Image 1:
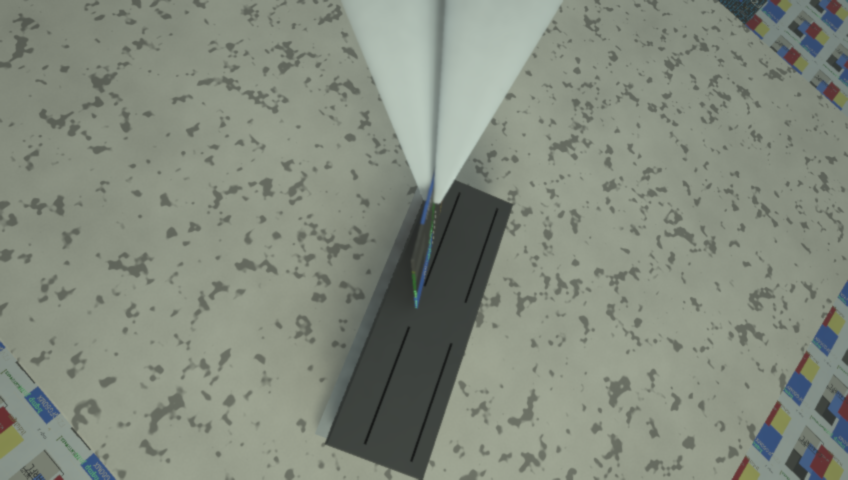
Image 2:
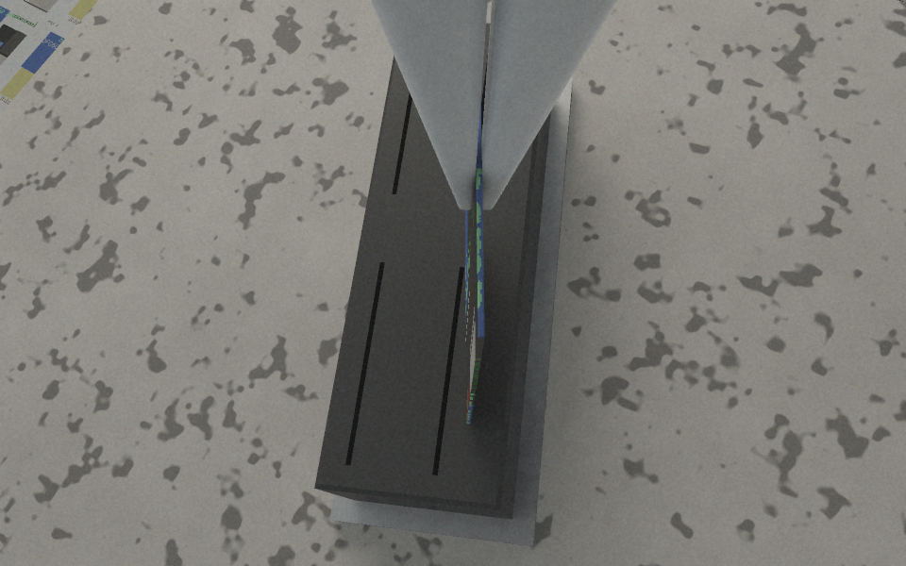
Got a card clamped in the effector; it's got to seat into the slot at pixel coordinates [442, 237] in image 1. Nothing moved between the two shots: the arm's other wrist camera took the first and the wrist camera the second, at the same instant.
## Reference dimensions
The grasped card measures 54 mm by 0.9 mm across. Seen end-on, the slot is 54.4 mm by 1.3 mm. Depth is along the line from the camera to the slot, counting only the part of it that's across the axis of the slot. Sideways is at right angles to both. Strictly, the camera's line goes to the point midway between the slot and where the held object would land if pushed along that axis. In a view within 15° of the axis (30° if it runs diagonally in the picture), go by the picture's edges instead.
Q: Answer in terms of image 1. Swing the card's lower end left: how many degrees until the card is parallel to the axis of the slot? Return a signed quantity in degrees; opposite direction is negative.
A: 8

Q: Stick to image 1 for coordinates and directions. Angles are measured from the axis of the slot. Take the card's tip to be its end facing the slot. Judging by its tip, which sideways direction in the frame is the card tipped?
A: Right
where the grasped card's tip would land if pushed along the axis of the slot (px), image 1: (428, 256)
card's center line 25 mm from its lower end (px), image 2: (469, 288)
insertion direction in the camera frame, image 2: [0.15, 0.35, 0.92]

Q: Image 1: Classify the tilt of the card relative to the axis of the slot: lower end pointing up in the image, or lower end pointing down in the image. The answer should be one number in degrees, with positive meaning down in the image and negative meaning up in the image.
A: 4

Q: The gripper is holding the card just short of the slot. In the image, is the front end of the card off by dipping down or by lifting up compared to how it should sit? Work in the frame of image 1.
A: down
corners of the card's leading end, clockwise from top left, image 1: (439, 209), (440, 209), (417, 305), (416, 305)
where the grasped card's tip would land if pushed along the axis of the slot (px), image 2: (468, 321)
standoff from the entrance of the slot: 2.4 mm

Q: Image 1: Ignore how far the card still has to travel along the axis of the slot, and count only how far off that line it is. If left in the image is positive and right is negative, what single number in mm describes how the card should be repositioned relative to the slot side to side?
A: -7.7 mm

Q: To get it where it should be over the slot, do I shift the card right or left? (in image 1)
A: right
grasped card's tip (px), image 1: (429, 255)
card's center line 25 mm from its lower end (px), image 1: (430, 239)
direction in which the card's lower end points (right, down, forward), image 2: [-0.01, 0.32, 0.95]
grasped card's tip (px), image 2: (467, 318)
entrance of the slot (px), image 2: (449, 366)

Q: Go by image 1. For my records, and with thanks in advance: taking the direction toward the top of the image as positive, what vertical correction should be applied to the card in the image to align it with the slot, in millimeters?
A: +10.2 mm

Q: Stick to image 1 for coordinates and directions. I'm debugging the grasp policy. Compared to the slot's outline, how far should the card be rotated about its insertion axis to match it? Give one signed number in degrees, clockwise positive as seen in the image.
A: 7°
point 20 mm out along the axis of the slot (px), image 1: (451, 226)
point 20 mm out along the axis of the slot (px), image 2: (435, 344)
